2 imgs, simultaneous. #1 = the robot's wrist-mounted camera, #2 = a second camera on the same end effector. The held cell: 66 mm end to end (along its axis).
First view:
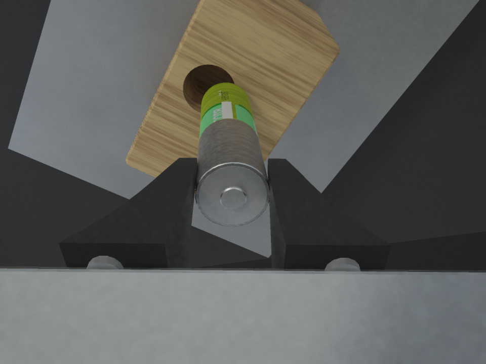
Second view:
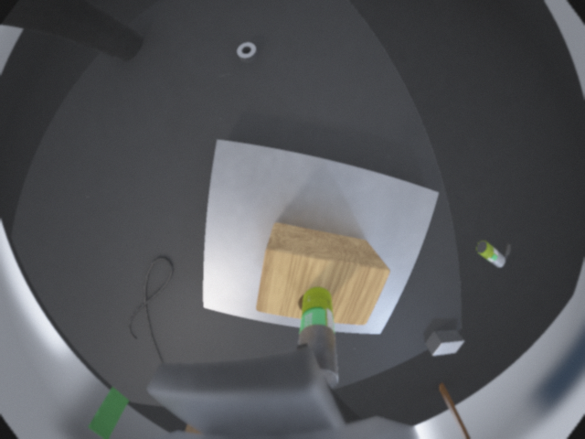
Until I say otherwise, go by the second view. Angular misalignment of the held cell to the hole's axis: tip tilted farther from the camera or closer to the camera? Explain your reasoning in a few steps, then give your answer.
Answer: If it were straight, the held cell would be seen about 37° from end-on
It's seen about 34° from end-on
Its back end leans 37 - 34 = 3° closer to the camera, so its tip points farther from the camera
=> Farther
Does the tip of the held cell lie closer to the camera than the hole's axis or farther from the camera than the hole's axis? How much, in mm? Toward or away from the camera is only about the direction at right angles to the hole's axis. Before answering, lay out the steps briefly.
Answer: The second view: tip at (317, 298), hole at (312, 303)
The first view: tip at (225, 106), hole at (209, 90)
Let g be the gap along the axis, d the offset away from the second view's camera, and s the offset to the right in the second view
s ≈ 3.6 mm
In the second view it looks -3.0 mm out along the axis: 0.62 g + 0.78 d - 0.01 s = -3.0
In the first view it looks 7.1 mm across the axis (right is positive): -1.0 d + 0.05 s = 7.1
Solving: g = 3.9 mm, d = -6.9 mm
=> Closer, 6.9 mm
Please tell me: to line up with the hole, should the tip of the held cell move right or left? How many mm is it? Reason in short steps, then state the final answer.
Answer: Tip at (317, 298), hole at (312, 303)
Gap along the axis ≈ 4.0 mm
Pushed straight in, it lands at (316, 294)
Its miss has a component of 5.4 px right
Scale that way ≈ 1.49 px/mm
Offset = 5.4 / 1.49 = 3.6 mm
=> Left, 3.6 mm
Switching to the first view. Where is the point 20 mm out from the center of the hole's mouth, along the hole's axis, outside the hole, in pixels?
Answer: (205, 112)
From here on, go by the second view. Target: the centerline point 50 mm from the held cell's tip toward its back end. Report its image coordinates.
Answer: (316, 356)
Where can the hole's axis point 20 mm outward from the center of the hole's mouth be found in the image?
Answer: (314, 322)
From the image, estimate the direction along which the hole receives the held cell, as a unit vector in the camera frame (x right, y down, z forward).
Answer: [0.01, -0.28, 0.96]
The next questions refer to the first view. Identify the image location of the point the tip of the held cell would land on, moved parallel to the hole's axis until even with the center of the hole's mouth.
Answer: (226, 102)
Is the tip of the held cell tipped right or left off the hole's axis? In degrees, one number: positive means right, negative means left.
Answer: -3
